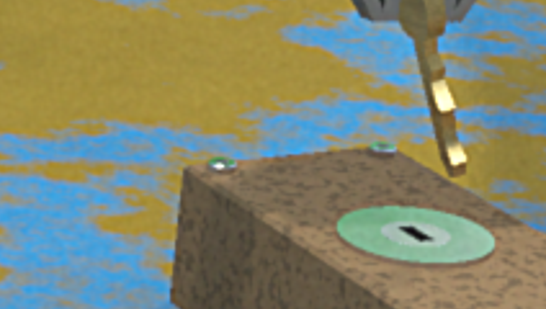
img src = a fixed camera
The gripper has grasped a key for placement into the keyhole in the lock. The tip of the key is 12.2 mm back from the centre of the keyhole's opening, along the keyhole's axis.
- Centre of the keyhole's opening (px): (415, 233)
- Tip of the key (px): (457, 175)
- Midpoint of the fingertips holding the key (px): (410, 19)
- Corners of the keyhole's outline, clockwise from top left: (396, 227), (411, 225), (435, 240), (419, 242)
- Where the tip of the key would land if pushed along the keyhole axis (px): (450, 237)
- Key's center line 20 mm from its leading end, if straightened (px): (470, 71)
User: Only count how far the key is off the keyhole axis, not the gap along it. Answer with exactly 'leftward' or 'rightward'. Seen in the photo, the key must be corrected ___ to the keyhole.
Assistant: leftward
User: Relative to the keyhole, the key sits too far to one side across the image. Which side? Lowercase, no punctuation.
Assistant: right
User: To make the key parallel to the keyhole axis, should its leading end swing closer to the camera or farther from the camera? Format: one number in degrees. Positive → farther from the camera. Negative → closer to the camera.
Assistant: 2
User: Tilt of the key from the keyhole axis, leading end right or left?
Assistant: Right
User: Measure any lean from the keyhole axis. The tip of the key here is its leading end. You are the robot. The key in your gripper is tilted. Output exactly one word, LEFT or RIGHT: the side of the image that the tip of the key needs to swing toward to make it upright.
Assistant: LEFT
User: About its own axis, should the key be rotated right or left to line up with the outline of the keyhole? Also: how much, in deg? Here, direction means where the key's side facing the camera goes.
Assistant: Unclear from this view: probably between 7 degrees left and 25 degrees right. I'd look again from closer, or from another side.
